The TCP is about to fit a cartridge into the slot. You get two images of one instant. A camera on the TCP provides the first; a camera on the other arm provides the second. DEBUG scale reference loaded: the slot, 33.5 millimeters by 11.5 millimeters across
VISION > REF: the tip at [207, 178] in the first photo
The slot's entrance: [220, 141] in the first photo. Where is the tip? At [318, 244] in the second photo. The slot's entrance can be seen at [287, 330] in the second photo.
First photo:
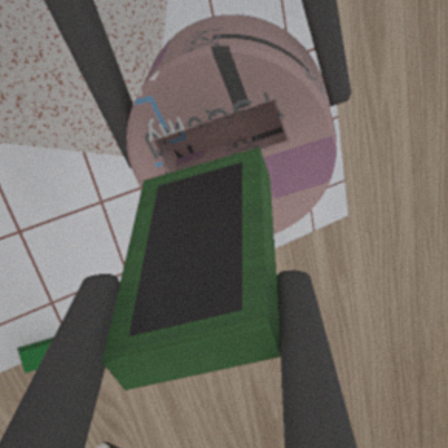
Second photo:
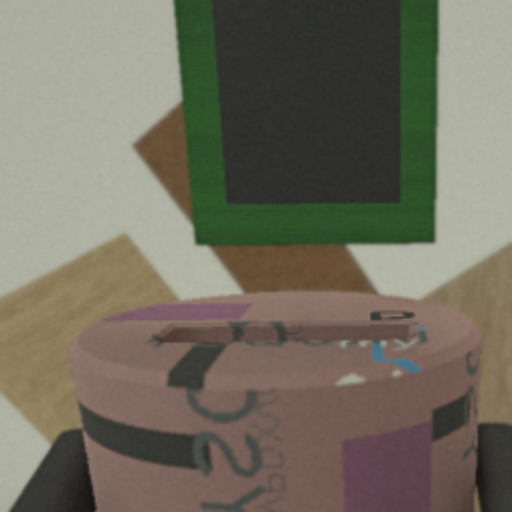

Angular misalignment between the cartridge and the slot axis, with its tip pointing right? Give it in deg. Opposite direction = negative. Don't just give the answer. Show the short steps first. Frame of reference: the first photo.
Tip at [207, 178]
50 mm back along its center line: [195, 322]
If it were straight, that would be at [187, 307]
The difference has a component of 9.9 px right
At about 5.35 px/mm, that's 9.9 / 5.35 = 1.9 mm
Its back end leans asin(1.9 / 50) = 2° that way, so its tip points left
Answer: -2
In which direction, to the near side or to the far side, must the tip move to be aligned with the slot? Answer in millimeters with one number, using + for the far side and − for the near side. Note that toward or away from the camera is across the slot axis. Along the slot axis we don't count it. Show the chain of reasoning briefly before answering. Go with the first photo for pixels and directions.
The first photo: tip at [207, 178], slot at [220, 141]
The second photo: tip at [318, 244], slot at [287, 330]
Let g be the gap along the axis, d the offset away from the first photo's camera, and s the offset to the right in the first photo
s ≈ -2.1 mm
In the first photo it looks 9.4 mm out along the axis: 0.42 g + 0.91 d + 0.01 s = 9.4
In the second photo it looks 11.3 mm out along the axis: 0.98 g + 0.17 d + 0.13 s = 11.3
Solving: g = 10.9 mm, d = 5.3 mm
Answer: -5.3
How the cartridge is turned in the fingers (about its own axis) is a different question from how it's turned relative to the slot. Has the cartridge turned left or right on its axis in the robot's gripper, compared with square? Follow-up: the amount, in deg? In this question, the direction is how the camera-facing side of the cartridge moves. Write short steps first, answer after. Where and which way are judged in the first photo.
Across its tip, its midline runs from [151, 193] to [265, 161]
Square in the fingers, that would run from [146, 179] to [267, 176]
So it's rolled about 16° left
Answer: left, 16 deg
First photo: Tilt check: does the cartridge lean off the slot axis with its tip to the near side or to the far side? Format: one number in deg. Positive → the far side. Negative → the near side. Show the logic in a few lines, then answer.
Tip at [207, 178]
50 mm back along its center line: [195, 322]
If it were straight, that would be at [187, 307]
The difference has a component of 13.4 px to the far side
At about 3.89 px/mm, that's 13.4 / 3.89 = 3.4 mm
Its back end leans asin(3.4 / 50) = 4° that way, so its tip points to the near side
Answer: -4
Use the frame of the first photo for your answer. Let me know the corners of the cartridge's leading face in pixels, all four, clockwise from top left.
[143, 179], [259, 146], [270, 176], [158, 207]
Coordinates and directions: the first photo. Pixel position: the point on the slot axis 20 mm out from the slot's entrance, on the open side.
[215, 178]
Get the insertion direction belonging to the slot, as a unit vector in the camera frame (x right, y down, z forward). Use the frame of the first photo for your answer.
[-0.02, -0.65, 0.76]
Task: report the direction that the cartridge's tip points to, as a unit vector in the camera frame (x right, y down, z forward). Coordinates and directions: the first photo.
[-0.04, -0.70, 0.71]
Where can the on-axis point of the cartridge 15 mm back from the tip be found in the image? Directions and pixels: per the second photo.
[314, 121]
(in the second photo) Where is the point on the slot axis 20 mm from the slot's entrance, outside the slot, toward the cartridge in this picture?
[277, 172]
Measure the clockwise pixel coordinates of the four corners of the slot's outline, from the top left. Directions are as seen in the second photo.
[151, 342], [174, 323], [408, 320], [413, 338]
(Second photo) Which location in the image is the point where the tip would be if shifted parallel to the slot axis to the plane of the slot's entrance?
[322, 324]
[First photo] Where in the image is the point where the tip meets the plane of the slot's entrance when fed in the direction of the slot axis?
[210, 158]
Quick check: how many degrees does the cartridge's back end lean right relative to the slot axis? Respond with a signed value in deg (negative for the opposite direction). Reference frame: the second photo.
1
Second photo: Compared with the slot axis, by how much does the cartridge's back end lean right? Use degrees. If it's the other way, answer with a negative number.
1
